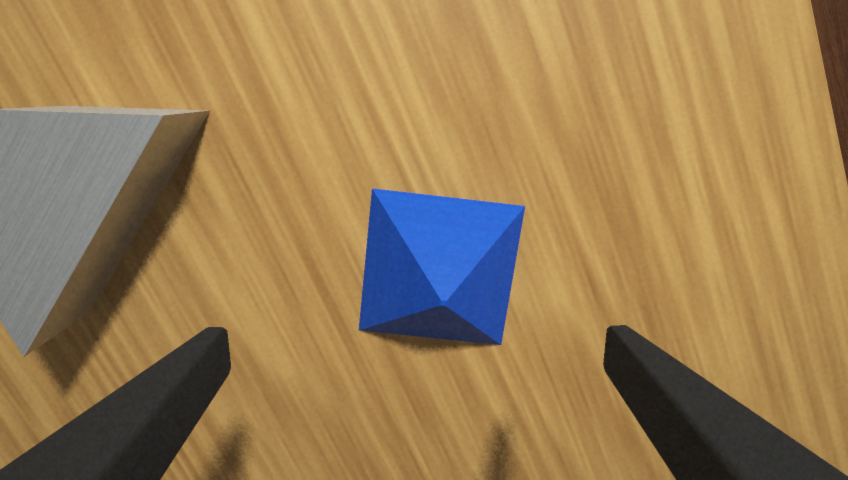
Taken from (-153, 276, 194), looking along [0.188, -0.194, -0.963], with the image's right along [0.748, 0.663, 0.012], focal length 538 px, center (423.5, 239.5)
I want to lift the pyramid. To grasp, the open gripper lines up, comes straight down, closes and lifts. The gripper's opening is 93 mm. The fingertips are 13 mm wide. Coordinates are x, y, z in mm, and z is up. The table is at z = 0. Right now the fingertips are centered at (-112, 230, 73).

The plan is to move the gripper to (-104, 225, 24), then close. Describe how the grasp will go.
It slips out of the fingers as they lift.
